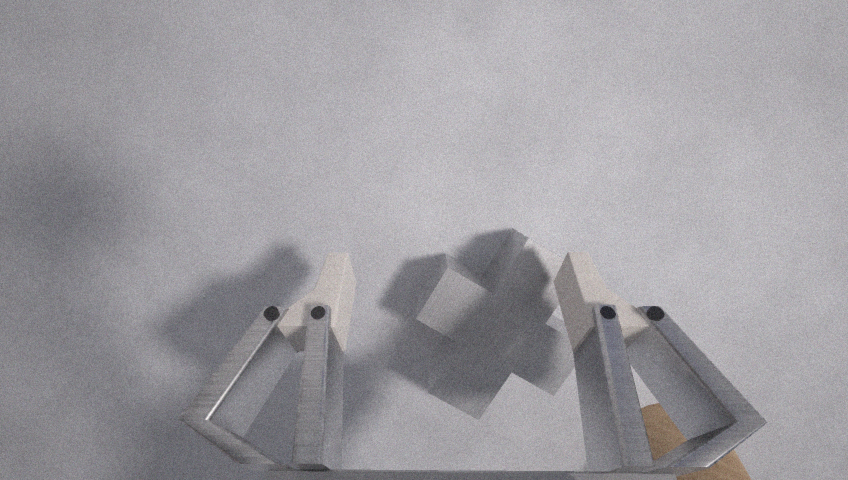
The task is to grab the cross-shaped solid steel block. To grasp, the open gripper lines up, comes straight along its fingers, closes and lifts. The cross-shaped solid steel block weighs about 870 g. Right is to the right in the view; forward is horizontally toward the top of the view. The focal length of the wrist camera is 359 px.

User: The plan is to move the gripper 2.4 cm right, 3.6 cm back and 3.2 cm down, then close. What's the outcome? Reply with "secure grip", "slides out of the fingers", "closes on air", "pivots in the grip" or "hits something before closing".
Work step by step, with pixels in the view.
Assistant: Open fingertips: [417, 323] and [581, 323]
Their height above the table: 1.4 cm
Way in: clear.
The fingers overlap it by 3.0 cm from their tips.
Width at the pads: 7.2 cm
Once gripped, the pads press on it head-on.
Weight: about 870 g
Center of mass: [496, 320]
The pads can hold that.
Answer: secure grip

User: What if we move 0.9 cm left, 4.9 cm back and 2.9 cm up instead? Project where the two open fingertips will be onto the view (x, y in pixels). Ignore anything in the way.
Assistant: [313, 431] and [553, 432]

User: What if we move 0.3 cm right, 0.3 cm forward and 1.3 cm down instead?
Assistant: [366, 254] and [557, 253]

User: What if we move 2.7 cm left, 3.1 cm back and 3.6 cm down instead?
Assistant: [317, 310] and [477, 310]

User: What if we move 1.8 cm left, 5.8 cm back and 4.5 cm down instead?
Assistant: [340, 350] and [489, 350]
